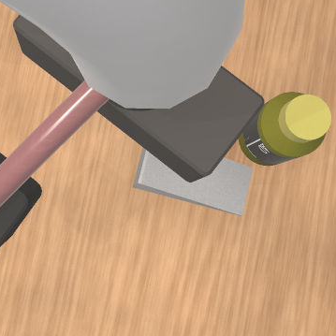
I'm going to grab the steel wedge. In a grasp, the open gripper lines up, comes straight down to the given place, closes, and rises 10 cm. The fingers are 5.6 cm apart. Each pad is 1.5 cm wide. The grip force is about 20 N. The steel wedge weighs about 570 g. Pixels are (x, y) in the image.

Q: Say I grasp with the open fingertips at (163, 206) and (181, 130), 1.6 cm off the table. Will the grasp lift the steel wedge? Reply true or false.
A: true
